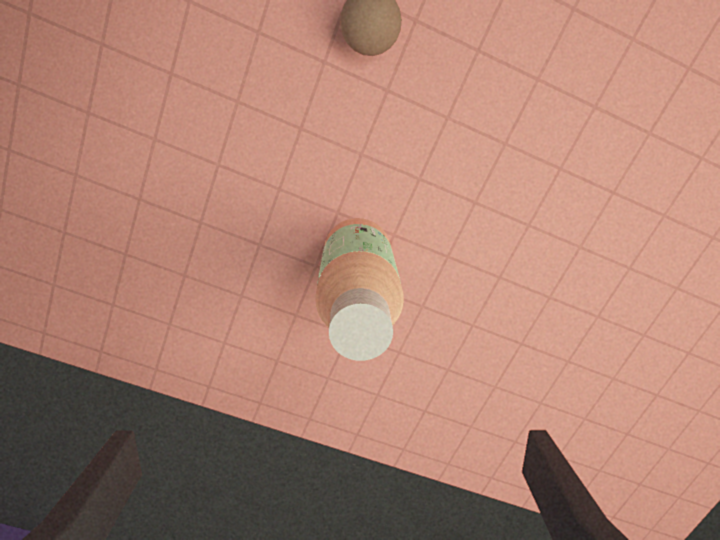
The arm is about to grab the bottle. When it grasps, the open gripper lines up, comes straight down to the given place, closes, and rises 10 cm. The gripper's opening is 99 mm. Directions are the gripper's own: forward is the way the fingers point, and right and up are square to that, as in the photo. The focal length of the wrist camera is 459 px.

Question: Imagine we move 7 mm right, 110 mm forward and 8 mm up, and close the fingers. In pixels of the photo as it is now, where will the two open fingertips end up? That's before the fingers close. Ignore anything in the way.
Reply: [250, 271] and [459, 272]

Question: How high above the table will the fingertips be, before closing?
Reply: 89 mm

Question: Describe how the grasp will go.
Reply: It slips out as the fingers close.
